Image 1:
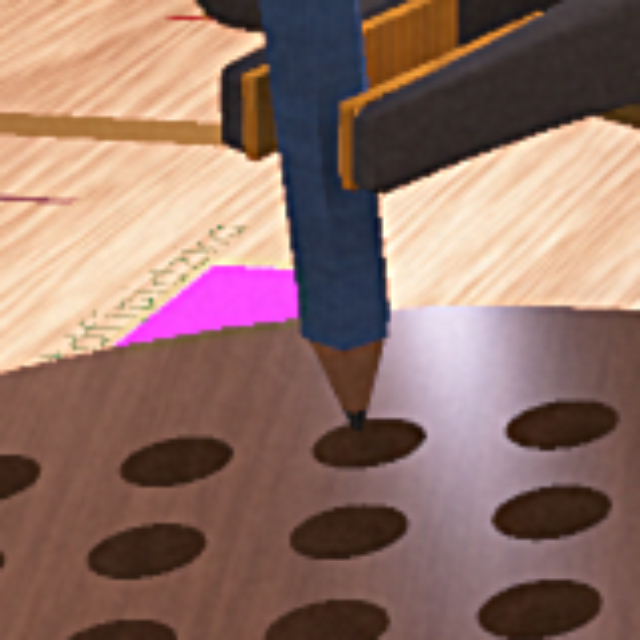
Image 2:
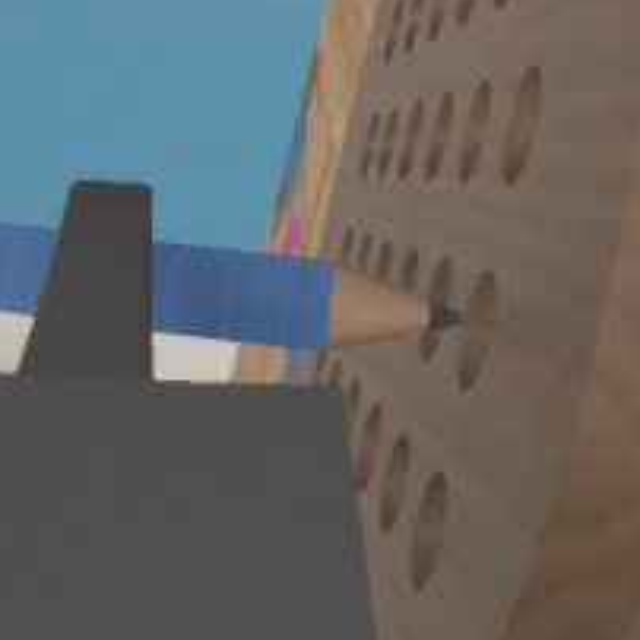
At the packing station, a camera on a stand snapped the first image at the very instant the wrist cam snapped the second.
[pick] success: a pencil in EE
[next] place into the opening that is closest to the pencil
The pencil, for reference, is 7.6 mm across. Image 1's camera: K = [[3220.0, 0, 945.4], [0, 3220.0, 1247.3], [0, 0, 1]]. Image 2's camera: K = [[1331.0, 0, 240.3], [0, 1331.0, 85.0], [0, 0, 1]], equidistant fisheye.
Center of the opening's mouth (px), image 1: (368, 443)
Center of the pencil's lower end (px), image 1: (358, 429)
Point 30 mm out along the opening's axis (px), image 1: (289, 64)
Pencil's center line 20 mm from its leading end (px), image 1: (332, 201)
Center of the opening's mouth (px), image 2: (476, 330)
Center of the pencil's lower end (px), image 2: (460, 319)
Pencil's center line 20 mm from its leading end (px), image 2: (192, 290)
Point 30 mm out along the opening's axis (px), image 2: (75, 243)
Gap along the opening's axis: 1.3 mm
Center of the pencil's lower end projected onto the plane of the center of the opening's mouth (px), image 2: (477, 322)
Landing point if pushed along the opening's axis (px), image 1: (361, 444)
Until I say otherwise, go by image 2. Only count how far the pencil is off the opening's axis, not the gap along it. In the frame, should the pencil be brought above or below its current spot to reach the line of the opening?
Below
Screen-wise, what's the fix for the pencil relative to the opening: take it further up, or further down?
Take it further down on the screen.
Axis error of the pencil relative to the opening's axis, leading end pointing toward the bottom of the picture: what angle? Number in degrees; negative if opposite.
-6
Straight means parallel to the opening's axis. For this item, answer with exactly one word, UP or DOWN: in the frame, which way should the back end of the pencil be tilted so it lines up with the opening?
UP
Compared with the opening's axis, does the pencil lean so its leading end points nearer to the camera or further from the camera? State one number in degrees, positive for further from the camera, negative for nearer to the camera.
-10
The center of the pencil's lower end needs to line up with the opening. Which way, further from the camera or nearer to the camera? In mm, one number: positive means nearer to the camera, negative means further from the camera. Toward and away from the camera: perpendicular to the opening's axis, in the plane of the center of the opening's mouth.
0.1
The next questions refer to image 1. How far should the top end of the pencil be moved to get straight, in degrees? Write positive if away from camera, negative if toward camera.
+11°
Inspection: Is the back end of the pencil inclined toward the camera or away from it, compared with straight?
The back end is inclined 11° toward the camera.
